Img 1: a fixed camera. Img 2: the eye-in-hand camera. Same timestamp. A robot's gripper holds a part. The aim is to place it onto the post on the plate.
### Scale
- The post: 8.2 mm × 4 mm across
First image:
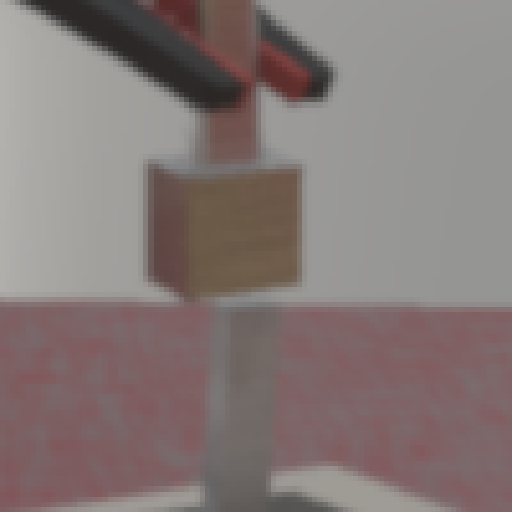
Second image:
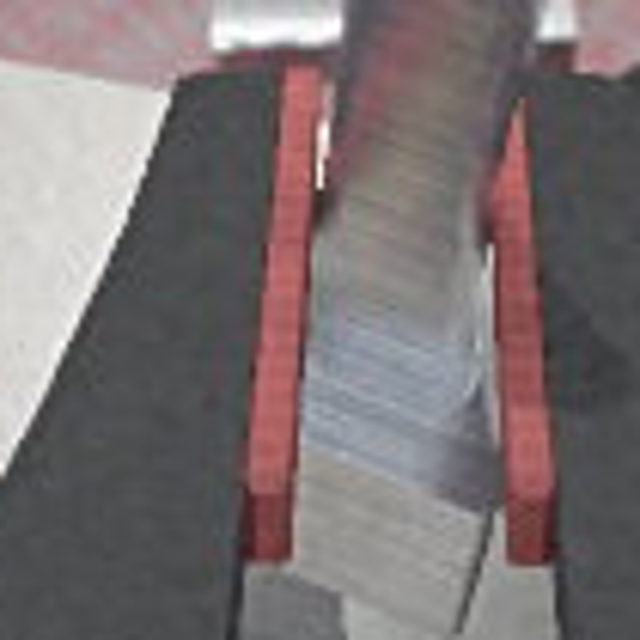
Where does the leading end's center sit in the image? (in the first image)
(223, 282)

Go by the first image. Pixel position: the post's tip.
(247, 303)

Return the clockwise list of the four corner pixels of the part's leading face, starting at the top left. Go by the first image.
(142, 280), (257, 263), (304, 285), (187, 303)

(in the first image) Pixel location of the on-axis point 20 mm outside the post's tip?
(256, 151)

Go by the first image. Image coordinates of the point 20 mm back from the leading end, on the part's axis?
(224, 131)

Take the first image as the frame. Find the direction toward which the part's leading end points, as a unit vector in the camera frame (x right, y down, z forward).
[-0.03, 0.99, 0.15]

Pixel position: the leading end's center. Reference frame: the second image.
(357, 479)

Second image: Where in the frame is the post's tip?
(266, 512)

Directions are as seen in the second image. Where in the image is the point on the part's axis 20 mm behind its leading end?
(386, 308)

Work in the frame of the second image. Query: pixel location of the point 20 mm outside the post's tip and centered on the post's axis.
(251, 352)

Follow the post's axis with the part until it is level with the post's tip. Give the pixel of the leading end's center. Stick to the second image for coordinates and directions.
(357, 504)

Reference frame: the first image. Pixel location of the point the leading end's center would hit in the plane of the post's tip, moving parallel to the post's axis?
(222, 308)

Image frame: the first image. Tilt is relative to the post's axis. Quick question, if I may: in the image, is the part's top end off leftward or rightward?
It is off 3° leftward.

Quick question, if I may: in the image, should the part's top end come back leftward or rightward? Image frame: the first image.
It should come back 3° rightward.

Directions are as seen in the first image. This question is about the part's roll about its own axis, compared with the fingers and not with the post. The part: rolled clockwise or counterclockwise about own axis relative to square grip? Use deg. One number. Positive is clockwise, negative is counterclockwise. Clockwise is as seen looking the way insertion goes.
+19

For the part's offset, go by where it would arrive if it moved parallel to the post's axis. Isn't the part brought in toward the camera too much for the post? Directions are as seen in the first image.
Yes

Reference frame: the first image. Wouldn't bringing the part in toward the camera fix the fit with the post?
No

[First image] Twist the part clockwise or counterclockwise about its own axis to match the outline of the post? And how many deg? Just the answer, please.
8° counterclockwise

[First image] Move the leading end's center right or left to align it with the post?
Right

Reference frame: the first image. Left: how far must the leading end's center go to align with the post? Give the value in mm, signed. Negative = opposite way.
-3

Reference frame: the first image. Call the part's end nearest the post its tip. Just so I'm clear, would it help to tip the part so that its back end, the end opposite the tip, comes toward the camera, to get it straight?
No

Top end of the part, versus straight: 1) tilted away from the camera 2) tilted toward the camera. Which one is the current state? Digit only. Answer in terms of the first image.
2
